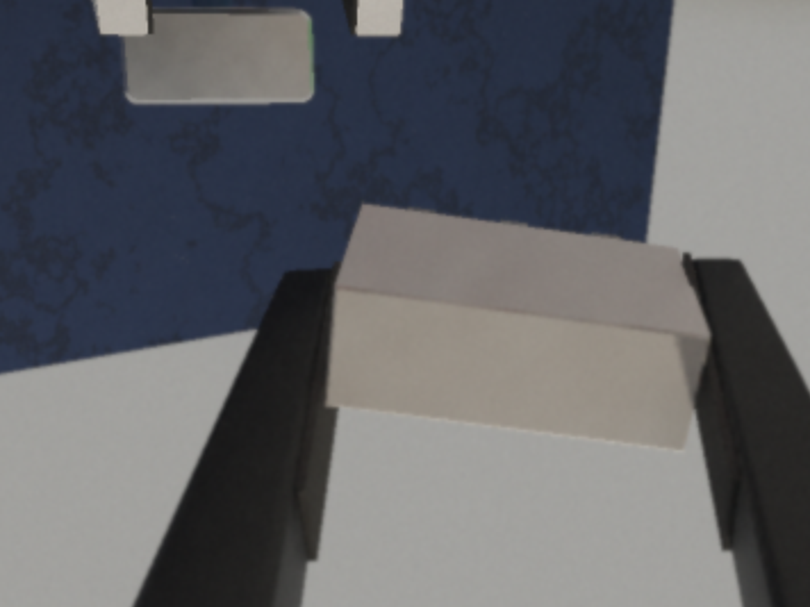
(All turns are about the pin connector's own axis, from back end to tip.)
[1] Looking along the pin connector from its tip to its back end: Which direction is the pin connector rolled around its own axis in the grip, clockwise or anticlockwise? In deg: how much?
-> 9.8° anticlockwise
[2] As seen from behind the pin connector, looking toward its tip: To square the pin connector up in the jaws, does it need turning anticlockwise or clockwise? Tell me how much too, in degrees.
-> 9.8° anticlockwise
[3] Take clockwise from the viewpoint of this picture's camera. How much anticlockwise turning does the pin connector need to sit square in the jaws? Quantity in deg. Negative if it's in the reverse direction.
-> 9.8
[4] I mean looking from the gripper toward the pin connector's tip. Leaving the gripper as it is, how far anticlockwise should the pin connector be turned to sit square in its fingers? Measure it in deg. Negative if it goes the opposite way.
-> 9.8
